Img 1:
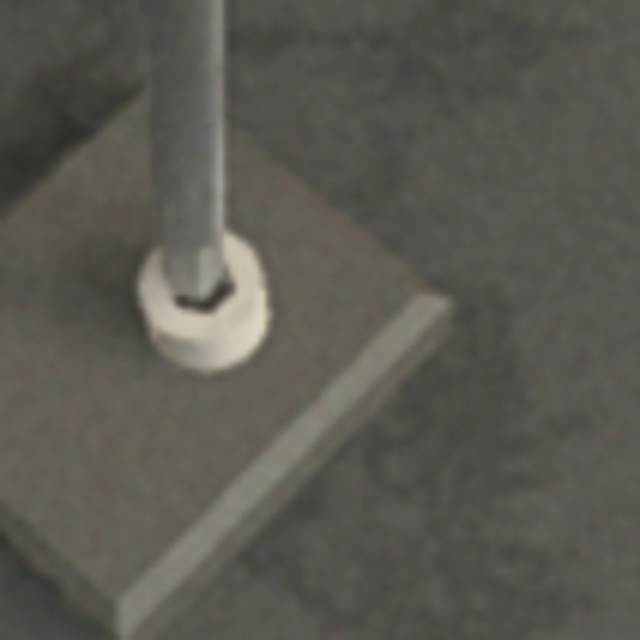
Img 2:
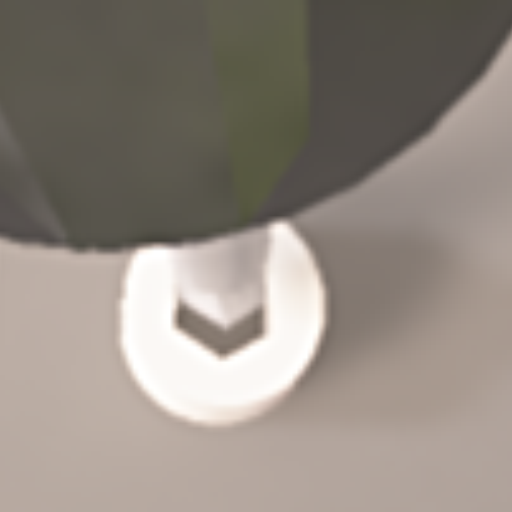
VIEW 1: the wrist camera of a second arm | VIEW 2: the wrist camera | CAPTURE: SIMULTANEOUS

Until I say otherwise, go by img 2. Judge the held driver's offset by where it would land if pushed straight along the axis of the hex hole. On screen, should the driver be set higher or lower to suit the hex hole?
lower

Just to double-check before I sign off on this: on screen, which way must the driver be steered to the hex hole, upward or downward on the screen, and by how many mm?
Downward, 0.8 mm

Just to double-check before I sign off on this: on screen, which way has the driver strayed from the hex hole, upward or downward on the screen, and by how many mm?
Upward, 0.8 mm

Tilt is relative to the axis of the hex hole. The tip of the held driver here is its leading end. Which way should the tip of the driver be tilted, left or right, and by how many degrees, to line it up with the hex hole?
Left, 6 degrees

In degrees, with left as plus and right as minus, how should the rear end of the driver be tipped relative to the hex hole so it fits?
-6°

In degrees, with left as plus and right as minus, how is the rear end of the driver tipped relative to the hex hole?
+6°
